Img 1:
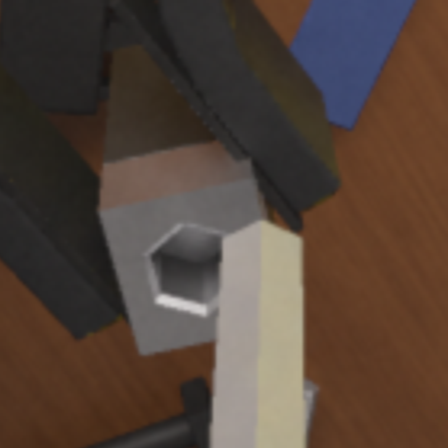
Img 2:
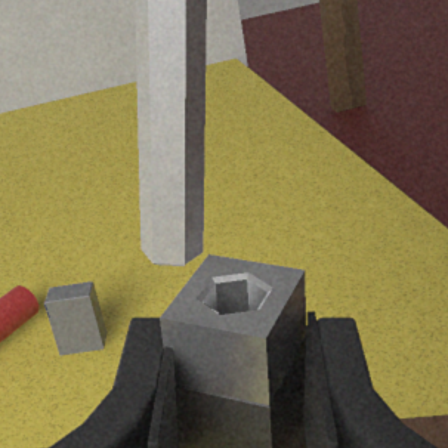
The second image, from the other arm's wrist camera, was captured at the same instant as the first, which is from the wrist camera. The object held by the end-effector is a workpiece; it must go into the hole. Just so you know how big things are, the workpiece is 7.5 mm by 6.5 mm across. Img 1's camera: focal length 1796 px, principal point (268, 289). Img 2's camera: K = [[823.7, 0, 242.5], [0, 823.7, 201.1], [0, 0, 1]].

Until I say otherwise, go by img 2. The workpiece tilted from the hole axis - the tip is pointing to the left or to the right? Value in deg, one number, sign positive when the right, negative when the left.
-5
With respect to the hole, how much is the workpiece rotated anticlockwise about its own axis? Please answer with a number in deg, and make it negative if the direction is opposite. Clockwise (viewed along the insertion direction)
-11
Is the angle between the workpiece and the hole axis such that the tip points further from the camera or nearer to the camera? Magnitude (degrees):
Nearer, 2°
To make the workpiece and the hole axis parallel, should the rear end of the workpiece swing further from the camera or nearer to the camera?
Nearer
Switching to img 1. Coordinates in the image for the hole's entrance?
(194, 269)
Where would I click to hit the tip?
(262, 255)
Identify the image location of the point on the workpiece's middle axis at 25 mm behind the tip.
(258, 432)
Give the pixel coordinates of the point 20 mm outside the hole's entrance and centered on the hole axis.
(197, 383)
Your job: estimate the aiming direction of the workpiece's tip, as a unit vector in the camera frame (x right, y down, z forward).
[0.01, -0.53, 0.85]
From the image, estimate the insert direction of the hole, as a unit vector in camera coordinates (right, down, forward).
[-0.05, -0.46, 0.89]
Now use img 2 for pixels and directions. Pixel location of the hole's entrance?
(234, 293)
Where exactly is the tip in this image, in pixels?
(172, 253)
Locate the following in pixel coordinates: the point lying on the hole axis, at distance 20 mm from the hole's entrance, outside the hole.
(223, 146)
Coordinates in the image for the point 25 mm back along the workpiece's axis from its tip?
(171, 49)
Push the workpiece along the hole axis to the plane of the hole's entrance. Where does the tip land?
(177, 298)
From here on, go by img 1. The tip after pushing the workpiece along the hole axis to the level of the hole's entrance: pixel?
(259, 222)
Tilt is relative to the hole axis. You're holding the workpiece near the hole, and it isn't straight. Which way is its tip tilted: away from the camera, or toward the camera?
toward
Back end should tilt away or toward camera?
toward
